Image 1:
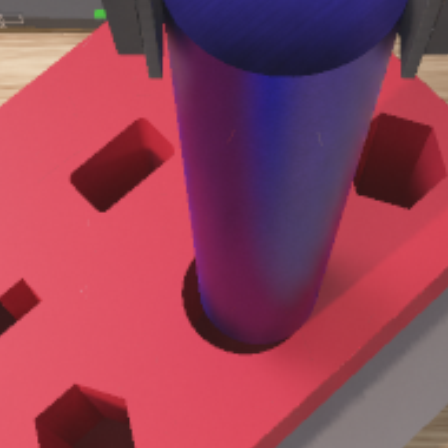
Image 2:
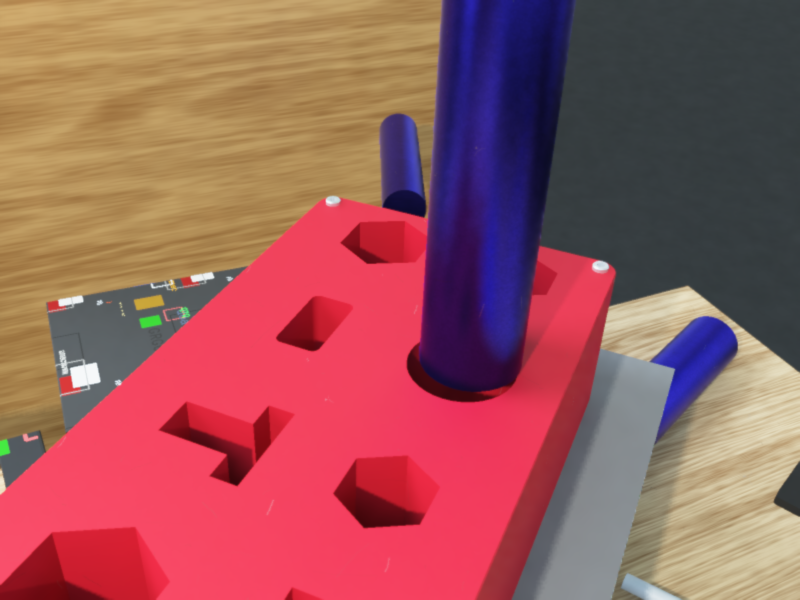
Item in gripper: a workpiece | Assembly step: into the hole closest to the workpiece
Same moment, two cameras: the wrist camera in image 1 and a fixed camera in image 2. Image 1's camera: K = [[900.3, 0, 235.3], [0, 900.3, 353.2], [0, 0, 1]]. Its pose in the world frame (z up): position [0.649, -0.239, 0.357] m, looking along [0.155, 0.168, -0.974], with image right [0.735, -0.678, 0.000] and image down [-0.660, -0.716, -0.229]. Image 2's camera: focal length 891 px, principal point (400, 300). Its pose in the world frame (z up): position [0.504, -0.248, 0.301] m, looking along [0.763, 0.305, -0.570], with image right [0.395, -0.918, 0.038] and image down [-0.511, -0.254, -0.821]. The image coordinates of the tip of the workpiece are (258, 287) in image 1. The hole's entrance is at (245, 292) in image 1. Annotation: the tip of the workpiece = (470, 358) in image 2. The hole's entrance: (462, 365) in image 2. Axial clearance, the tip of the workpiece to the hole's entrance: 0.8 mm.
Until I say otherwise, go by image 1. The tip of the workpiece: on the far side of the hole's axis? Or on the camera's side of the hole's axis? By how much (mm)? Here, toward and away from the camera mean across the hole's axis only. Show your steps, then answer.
Image 1: tip at (258, 287), hole at (245, 292)
Image 2: tip at (470, 358), hole at (462, 365)
Let g be the gap along the axis, d the offset away from image 1's camera, and s the offset to the right in image 1
s ≈ 3.2 mm
In image 1 it looks 1.5 mm out along the axis: 0.29 g + 0.96 d - 0.02 s = 1.5
In image 2 it looks 2.3 mm out along the axis: 0.78 g + 0.55 d + 0.29 s = 2.3
Solving: g = 0.8 mm, d = 1.4 mm
Answer: far side, 1.4 mm

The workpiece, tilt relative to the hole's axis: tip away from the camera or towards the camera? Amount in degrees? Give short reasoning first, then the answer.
If it were straight, the workpiece would be seen about 17° from end-on
It's seen about 17° from end-on
Its upper end leans 17 - 17 = 0°
Answer: 0°

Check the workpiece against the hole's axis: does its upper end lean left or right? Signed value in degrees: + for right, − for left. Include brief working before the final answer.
Tip at (258, 287)
50 mm back along its center line: (264, 210)
If it were straight, that would be at (264, 210)
The difference has a component of 0.0 px right
At about 5.11 px/mm, that's 0.0 / 5.11 = 0.0 mm
Its upper end leans asin(0.0 / 50) = 0° that way
Answer: 0
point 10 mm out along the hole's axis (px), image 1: (246, 280)
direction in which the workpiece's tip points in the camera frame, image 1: [0.00, 0.23, 0.97]
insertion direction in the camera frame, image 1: [0.00, 0.23, 0.97]
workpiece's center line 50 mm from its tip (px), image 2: (486, 204)
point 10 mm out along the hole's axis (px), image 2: (464, 337)
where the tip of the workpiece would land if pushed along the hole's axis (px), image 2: (470, 360)
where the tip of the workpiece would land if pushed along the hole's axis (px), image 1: (258, 288)
